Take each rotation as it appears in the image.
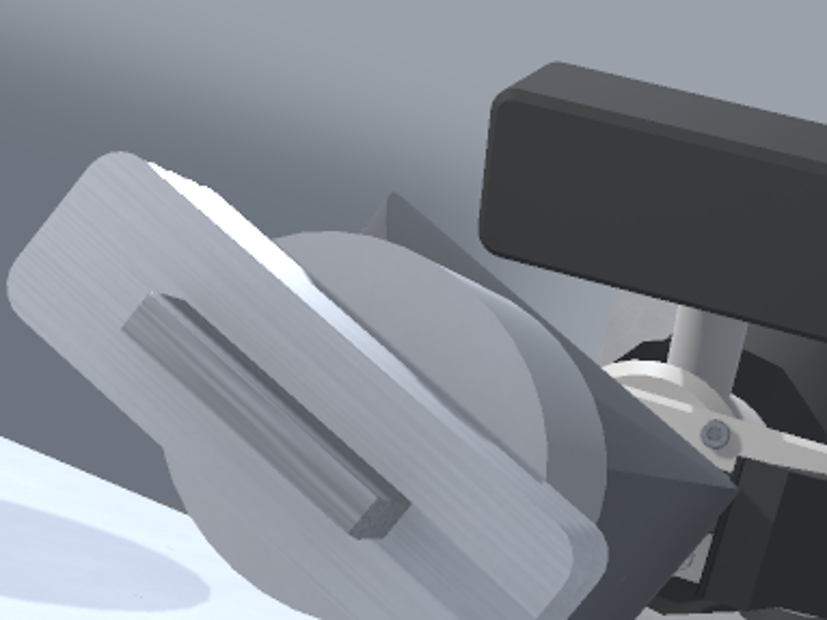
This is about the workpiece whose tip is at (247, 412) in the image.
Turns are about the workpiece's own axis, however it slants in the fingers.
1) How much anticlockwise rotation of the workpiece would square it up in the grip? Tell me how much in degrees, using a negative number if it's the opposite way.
23.6
